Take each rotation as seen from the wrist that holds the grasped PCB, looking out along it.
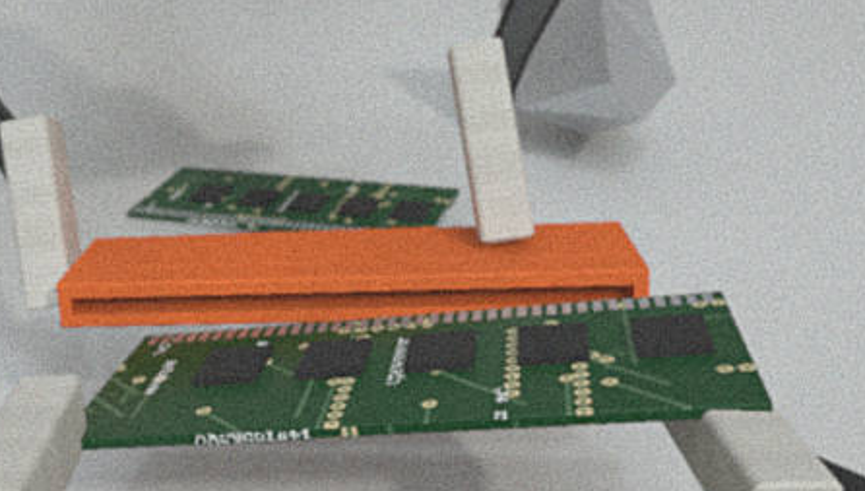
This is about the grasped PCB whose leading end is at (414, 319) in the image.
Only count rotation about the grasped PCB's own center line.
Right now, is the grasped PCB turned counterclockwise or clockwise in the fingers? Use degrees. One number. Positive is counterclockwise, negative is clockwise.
6
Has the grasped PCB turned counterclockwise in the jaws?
yes
